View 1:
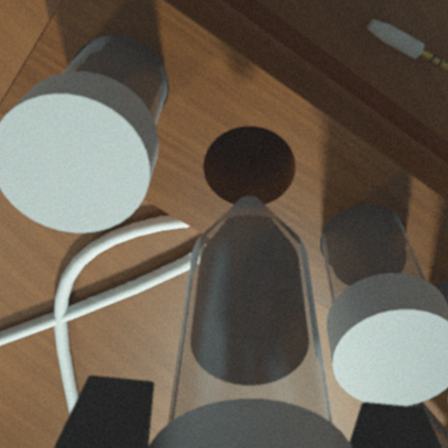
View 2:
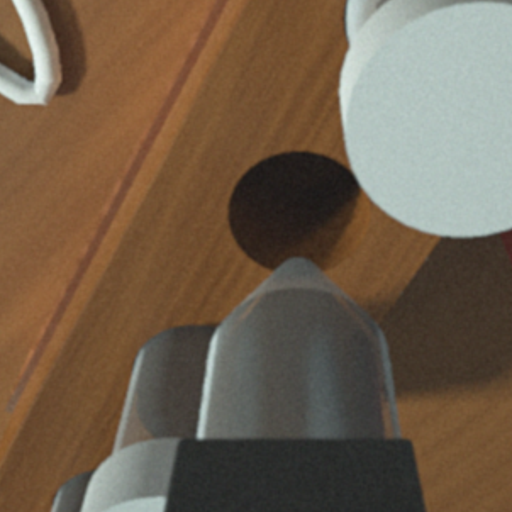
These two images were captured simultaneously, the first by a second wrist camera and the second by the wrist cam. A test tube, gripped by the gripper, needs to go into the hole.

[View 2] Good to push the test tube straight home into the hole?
Yes. It's lined up and straight, so push it straight in.
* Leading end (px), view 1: (249, 206)
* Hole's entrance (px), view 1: (249, 167)
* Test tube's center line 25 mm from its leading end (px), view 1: (249, 268)
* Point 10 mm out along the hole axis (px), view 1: (249, 185)
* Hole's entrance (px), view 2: (298, 215)
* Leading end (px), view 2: (298, 274)
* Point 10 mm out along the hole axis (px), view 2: (299, 242)
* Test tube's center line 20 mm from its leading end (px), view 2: (298, 348)
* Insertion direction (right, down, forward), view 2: [0.00, -0.43, 0.90]
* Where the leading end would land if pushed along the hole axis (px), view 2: (297, 215)
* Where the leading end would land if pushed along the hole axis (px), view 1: (249, 168)
